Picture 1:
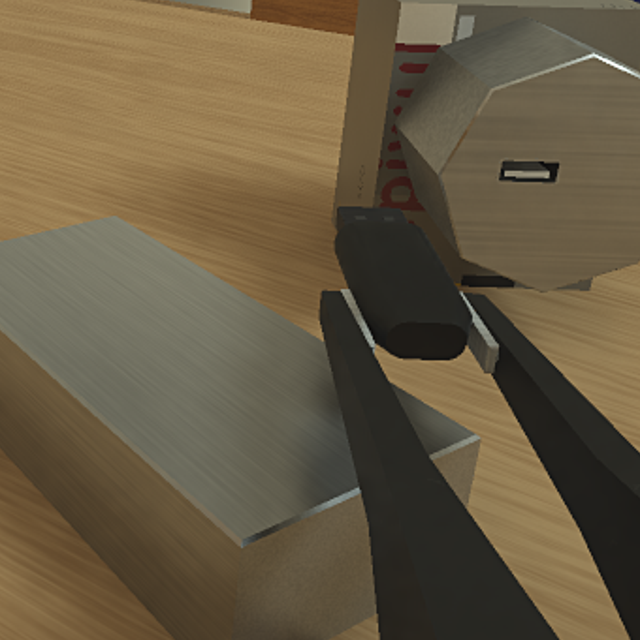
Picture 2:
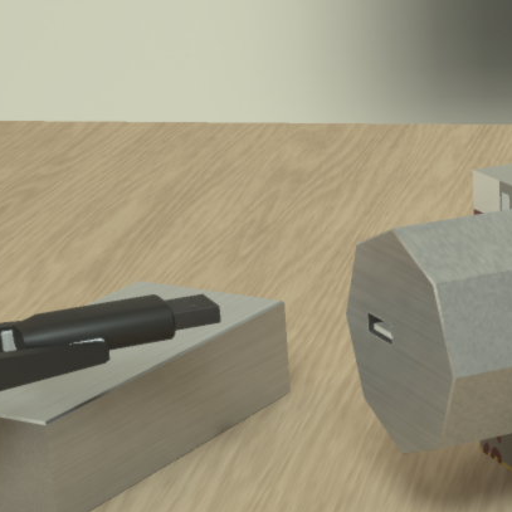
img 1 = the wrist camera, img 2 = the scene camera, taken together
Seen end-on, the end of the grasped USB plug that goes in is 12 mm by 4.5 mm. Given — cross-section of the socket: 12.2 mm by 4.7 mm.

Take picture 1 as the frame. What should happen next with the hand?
Swing the grasped USB plug's back end 2 degrees right, pivoting on its leading end. Shift the grasped USB plug 40.4 mm right. Then guide it straight in.
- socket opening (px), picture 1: (529, 171)
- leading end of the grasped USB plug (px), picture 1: (367, 217)
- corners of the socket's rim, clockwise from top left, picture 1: (502, 160), (559, 162), (555, 182), (498, 181)
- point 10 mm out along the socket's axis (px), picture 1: (547, 188)
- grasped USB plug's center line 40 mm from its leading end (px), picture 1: (415, 317)
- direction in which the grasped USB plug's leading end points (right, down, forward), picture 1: [0.07, -0.38, 0.92]
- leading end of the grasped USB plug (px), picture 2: (212, 307)
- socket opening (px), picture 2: (379, 328)
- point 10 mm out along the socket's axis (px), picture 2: (341, 335)
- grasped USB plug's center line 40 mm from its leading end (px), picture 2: (50, 336)
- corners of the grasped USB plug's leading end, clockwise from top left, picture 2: (203, 293), (219, 305), (221, 322), (205, 310)
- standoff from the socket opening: 25.8 mm
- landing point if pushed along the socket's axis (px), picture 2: (308, 291)
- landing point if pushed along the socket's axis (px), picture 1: (340, 171)

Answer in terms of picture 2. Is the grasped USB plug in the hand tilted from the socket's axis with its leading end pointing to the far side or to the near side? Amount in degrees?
near side, 2 degrees
